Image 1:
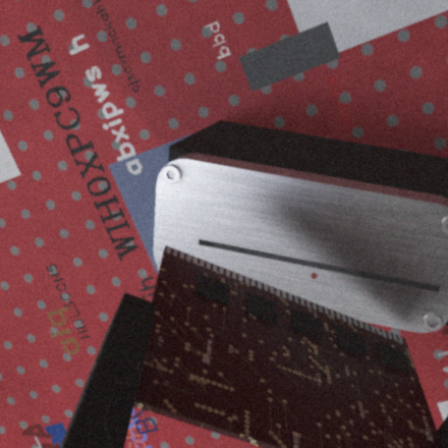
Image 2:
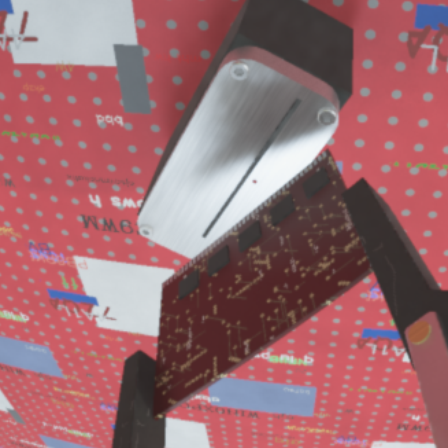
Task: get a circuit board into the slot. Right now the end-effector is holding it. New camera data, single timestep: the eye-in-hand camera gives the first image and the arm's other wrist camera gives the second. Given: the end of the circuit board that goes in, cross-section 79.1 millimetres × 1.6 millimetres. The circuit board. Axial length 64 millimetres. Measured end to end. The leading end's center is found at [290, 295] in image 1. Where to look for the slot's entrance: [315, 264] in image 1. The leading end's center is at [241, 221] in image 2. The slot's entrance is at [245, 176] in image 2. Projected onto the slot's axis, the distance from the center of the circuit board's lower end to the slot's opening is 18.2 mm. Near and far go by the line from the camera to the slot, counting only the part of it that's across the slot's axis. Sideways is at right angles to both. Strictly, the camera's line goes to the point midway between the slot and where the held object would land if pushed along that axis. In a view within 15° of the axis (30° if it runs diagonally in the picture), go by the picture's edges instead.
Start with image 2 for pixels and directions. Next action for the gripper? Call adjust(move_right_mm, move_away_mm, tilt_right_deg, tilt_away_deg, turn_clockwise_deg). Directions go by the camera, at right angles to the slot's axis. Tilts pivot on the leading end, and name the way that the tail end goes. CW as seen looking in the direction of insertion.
adjust(-2.3, -4.4, -10, 15, -20)
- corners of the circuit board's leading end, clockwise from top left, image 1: [171, 247], [400, 335], [397, 339], [169, 251]
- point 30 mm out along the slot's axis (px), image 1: [293, 304]
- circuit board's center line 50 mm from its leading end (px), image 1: [301, 412]
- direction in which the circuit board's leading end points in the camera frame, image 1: [-0.08, -0.42, 0.91]
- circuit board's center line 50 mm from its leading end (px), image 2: [252, 317]
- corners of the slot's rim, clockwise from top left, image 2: [294, 101], [300, 103], [206, 236], [202, 234]
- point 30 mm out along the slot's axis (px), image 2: [231, 235]
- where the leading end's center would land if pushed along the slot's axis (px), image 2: [249, 186]
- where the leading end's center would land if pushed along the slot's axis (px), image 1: [303, 272]
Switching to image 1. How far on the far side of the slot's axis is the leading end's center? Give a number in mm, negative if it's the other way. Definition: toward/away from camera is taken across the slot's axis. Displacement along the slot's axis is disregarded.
+4.4
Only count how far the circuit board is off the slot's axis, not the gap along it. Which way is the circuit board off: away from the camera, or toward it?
away
